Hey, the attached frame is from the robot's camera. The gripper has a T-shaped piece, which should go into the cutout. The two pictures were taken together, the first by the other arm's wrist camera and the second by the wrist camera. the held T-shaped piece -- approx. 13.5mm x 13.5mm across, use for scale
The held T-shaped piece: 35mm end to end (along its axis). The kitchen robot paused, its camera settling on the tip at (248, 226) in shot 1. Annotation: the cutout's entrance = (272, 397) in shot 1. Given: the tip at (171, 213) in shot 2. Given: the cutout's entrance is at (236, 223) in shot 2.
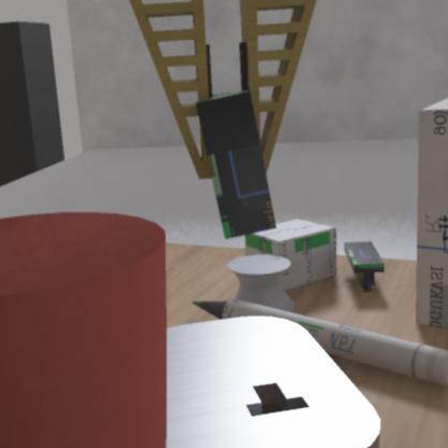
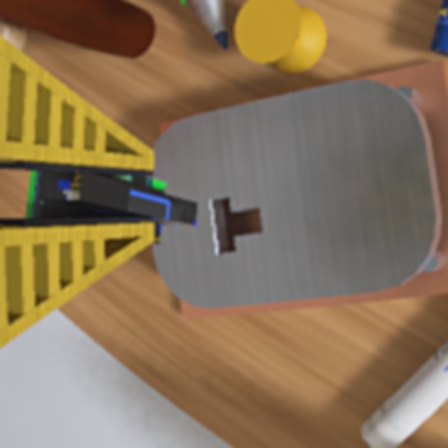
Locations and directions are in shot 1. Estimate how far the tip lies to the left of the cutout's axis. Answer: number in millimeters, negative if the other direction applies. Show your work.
Tip at (248, 226), cutout at (272, 397)
Gap along the axis ≈ 44.7 mm
Pushed straight in, it lands at (255, 380)
Its miss has a component of 16.4 px to the left
Scale that way ≈ 3.66 px/mm
Offset = 16.4 / 3.66 = 4.5 mm
Answer: +4.5
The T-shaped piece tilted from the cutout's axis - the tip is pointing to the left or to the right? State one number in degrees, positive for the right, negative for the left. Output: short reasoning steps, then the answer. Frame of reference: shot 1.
Tip at (248, 226)
30 mm back along its center line: (225, 115)
If it were straight, that would be at (242, 113)
The difference has a component of 17.5 px to the left
At about 3.94 px/mm, that's 17.5 / 3.94 = 4.4 mm
Its tail end leans asin(4.4 / 30) = 8° that way, so its tip points to the right
Answer: +8
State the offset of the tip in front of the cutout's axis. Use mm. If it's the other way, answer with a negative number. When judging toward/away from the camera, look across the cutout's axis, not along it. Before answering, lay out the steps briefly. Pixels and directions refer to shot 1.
Shot 1: tip at (248, 226), cutout at (272, 397)
Shot 2: tip at (171, 213), cutout at (236, 223)
Let g be the gap along the axis, d the offset away from shot 1's camera, and s the offset to the right in shot 1
s ≈ -4.5 mm
In shot 1 it looks 43.8 mm out along the axis: 0.87 g + 0.49 d + 0.01 s = 43.8
In shot 2 it looks 14.0 mm out along the axis: 0.52 g - 0.84 d + 0.15 s = 14.0
Solving: g = 44.7 mm, d = 10.2 mm
Answer: -10.2
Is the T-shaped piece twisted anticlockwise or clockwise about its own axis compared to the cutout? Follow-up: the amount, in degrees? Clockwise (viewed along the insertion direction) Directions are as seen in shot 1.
9 degrees clockwise
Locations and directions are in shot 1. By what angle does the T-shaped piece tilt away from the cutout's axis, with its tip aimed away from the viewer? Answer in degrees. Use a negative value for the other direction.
+2
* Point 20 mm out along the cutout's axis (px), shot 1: (269, 327)
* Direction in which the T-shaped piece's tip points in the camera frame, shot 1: [0.21, 0.94, 0.26]
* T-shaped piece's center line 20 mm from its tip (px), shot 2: (110, 199)
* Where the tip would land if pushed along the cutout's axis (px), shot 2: (269, 211)
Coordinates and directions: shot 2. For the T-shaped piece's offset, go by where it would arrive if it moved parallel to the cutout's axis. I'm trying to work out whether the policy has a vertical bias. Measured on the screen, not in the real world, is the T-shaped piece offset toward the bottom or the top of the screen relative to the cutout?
Top
